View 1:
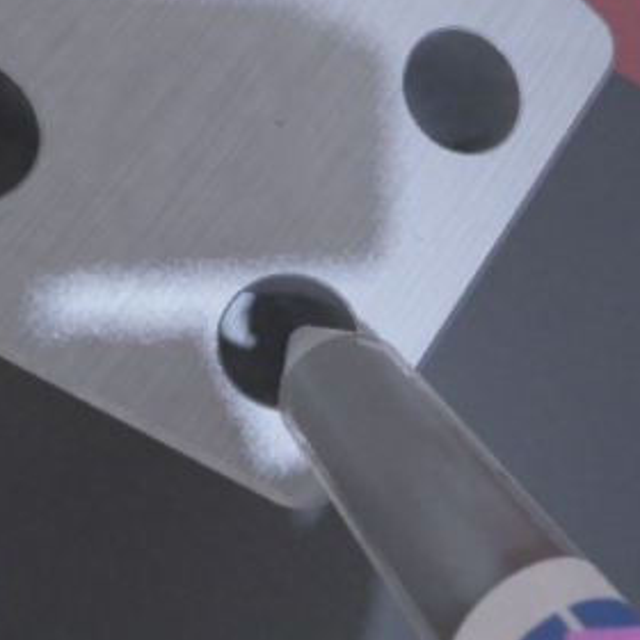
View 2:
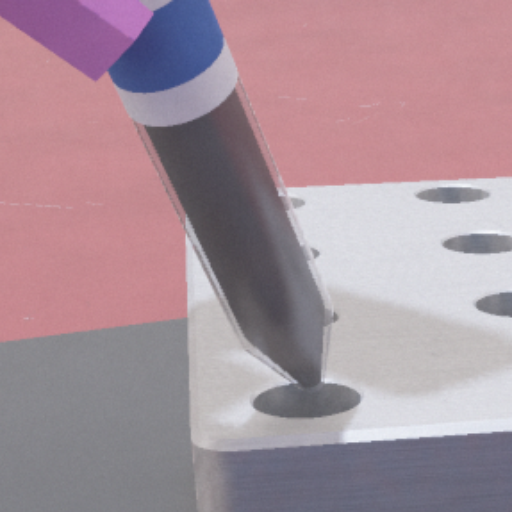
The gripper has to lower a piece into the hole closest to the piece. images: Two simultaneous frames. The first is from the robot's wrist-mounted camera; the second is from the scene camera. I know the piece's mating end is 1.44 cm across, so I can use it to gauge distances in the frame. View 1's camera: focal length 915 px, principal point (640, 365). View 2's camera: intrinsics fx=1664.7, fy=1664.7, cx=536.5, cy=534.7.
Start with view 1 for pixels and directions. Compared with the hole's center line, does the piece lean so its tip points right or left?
Left
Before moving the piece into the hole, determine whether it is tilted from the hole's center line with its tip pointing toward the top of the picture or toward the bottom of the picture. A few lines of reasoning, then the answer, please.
Tip at (304, 339)
50 mm back along its center line: (513, 610)
If it were straight, that would be at (444, 344)
The difference has a component of 284.9 px toward the bottom of the picture
At about 12.94 px/mm, that's 284.9 / 12.94 = 22.0 mm
Its back end leans asin(22.0 / 50) = 26° that way, so its tip points toward the top of the picture
So: Up
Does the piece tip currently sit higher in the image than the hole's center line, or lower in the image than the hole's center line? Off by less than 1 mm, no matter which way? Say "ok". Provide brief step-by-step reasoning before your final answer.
Tip at (304, 339), hole at (292, 342)
Gap along the axis ≈ 2.3 mm
Pushed straight in, it lands at (301, 339)
Its miss has a component of 3.4 px toward the top of the picture
Scale that way ≈ 8.32 px/mm
Offset = 3.4 / 8.32 = 0.4 mm
So: ok
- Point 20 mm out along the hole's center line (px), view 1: (329, 344)
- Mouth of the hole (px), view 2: (307, 397)
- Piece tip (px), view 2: (312, 384)
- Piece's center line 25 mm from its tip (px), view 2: (256, 256)
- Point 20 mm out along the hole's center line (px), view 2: (298, 265)
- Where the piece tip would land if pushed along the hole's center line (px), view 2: (313, 398)
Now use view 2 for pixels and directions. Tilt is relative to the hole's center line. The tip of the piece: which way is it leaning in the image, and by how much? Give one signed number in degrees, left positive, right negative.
-15°
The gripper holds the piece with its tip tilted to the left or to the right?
The tip is tilted to the right.
